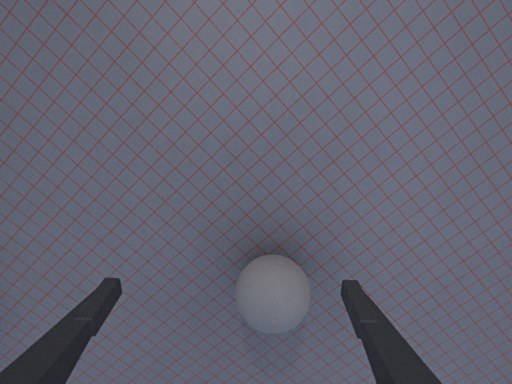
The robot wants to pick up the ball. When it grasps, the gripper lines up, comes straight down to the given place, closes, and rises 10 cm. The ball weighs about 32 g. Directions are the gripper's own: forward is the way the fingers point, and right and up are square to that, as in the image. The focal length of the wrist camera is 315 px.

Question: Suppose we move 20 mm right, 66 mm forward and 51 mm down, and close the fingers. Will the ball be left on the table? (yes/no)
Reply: no

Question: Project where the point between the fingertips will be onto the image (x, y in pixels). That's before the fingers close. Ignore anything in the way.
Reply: (271, 289)

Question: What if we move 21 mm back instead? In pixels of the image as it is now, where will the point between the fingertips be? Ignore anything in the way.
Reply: (226, 326)

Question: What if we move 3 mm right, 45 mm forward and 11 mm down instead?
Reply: (244, 250)

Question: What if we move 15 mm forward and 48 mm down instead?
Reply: (235, 348)

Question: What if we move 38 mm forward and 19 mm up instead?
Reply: (236, 206)
